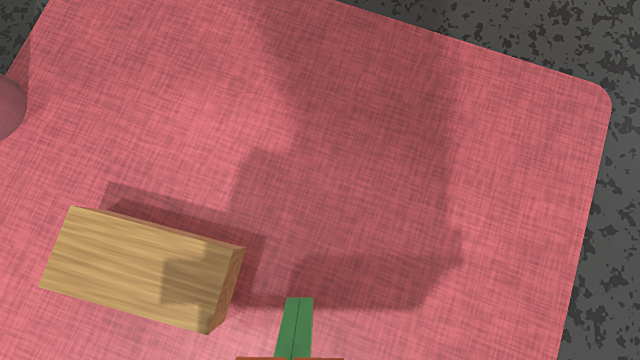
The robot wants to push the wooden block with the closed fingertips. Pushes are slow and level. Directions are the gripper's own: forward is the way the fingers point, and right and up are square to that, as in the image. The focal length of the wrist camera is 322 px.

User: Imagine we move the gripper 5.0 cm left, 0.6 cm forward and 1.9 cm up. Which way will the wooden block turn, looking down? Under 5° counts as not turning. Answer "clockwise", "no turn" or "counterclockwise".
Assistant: counterclockwise

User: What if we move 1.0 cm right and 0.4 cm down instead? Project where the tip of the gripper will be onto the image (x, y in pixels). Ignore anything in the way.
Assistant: (322, 316)

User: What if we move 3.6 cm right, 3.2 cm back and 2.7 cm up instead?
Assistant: (398, 283)

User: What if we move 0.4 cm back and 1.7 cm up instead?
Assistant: (299, 275)

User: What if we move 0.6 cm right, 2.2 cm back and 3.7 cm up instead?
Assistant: (311, 245)

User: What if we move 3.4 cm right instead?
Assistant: (375, 308)

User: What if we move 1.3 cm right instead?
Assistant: (328, 308)

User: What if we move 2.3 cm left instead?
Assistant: (248, 307)
